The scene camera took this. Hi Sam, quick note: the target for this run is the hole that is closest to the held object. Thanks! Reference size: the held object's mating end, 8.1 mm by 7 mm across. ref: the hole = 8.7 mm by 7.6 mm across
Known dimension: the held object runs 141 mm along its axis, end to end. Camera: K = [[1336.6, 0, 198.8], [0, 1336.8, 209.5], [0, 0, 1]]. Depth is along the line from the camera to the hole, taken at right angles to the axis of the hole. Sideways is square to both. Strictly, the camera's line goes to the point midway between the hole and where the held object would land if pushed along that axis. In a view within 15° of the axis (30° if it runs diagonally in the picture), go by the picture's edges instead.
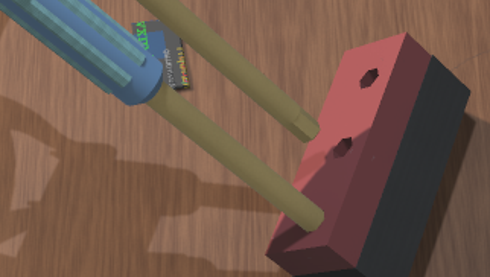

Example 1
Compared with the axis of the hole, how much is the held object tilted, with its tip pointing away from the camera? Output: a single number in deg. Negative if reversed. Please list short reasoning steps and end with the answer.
If it were straight, the held object would be seen about 60° from end-on
It's seen about 62° from end-on
Its back end leans 62 - 60 = 2° further from the camera, so its tip points nearer to the camera
Answer: -2
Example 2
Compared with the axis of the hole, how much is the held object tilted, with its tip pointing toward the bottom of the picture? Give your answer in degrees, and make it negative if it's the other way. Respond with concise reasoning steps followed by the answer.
Tip at (312, 133)
50 mm back along its center line: (199, 36)
If it were straight, that would be at (200, 38)
The difference has a component of 1.2 px toward the top of the picture
At about 3.4 px/mm, that's 1.2 / 3.4 = 0.4 mm
Its back end leans asin(0.4 / 50) = 0° that way
Answer: 0
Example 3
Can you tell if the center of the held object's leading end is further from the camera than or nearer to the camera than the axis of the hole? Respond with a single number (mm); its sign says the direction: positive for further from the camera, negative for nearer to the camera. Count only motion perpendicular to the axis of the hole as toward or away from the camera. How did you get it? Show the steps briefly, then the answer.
Tip at (312, 133), hole at (342, 147)
Gap along the axis ≈ 9.7 mm
Pushed straight in, it lands at (332, 150)
Its miss has a component of 5.6 px further from the camera
Scale that way ≈ 1.64 px/mm
Offset = 5.6 / 1.64 = 3.4 mm
Answer: +3.4
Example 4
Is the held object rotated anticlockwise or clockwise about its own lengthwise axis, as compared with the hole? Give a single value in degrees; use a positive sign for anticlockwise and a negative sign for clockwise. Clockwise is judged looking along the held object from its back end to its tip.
+6
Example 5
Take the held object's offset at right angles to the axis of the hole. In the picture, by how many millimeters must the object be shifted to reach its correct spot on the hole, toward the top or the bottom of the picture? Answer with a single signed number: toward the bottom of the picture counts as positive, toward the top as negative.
-2.8 mm
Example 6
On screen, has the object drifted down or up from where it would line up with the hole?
Down
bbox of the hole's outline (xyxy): [333, 137, 352, 158]
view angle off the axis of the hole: 59°
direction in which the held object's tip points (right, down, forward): [0.70, 0.55, 0.45]
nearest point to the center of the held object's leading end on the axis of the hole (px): (322, 130)
